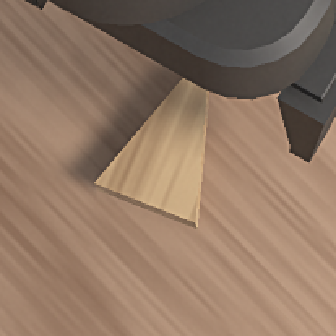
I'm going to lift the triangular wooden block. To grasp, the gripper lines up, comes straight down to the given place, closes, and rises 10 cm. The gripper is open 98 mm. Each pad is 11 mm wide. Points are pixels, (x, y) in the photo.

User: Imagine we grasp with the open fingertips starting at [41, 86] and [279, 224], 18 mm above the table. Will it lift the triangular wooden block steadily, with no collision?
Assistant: No.
